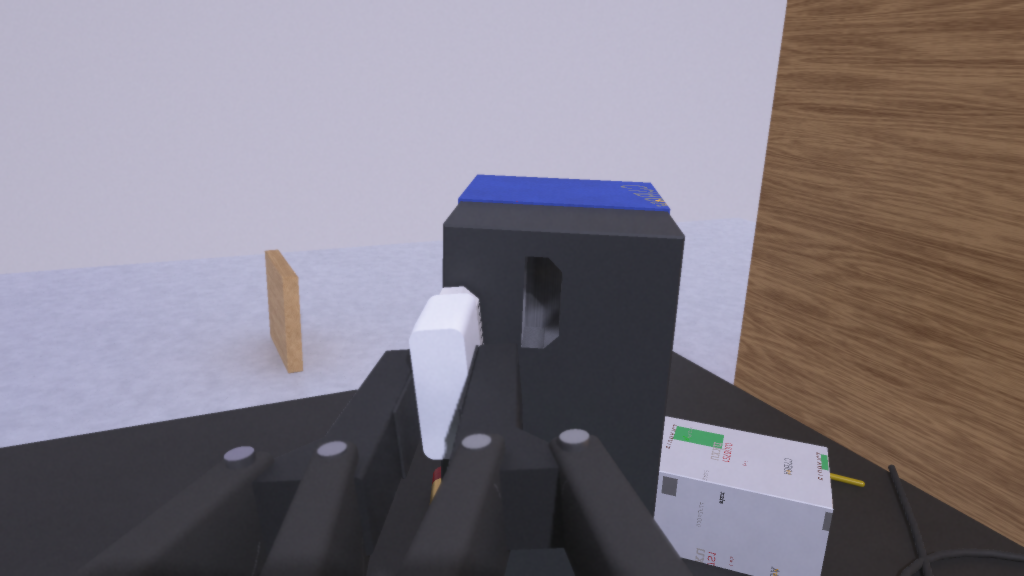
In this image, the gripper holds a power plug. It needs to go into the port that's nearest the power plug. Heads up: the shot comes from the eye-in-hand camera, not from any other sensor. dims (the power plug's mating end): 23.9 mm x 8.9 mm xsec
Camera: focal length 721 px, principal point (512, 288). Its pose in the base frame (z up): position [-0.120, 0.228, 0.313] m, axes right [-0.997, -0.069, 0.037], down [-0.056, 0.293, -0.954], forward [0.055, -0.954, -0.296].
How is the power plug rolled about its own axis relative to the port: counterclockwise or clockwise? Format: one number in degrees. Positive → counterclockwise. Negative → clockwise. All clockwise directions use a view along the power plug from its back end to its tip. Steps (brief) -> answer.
Across its tip, its midline runs from (448, 331) to (482, 329)
Matched to the port, that would run from (447, 329) to (482, 331)
So it's rolled about 7° counterclockwise
Final answer: 7
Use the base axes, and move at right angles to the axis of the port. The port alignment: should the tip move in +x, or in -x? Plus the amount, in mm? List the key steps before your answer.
Move right ≈ 17.6 mm, along [-0.98, 0.00, -0.19]
Move away from the camera ≈ -11.3 mm, along [0.19, 0.00, -0.98]
x: 17.6 × -0.98 + -11.3 × 0.19 = -19.4 mm
Final answer: 19.4 mm -x
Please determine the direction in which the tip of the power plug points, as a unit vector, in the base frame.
[0.02, -1.00, -0.01]
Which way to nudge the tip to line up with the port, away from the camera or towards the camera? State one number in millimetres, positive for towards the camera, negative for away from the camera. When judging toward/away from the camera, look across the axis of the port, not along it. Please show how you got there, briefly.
Tip at (465, 330), port at (541, 303)
Gap along the axis ≈ 2.2 mm
Pushed straight in, it lands at (466, 327)
Its miss has a component of 41.1 px away from the camera
Scale that way ≈ 3.63 px/mm
Offset = 41.1 / 3.63 = 11.3 mm
Final answer: 11.3
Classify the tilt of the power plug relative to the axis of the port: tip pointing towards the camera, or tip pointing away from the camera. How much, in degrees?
1° away
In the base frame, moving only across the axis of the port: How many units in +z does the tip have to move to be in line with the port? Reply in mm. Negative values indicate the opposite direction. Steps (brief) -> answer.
Move right ≈ 17.6 mm, along [-0.98, 0.00, -0.19]
Move away from the camera ≈ -11.3 mm, along [0.19, 0.00, -0.98]
z: 17.6 × -0.19 + -11.3 × -0.98 = 7.7 mm
Final answer: 7.7
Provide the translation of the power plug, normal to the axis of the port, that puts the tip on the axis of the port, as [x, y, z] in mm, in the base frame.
[-19.4, 0.0, 7.8]
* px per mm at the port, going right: 3.9
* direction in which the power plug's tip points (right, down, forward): [0.05, -0.28, 0.96]
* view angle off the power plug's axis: 21°
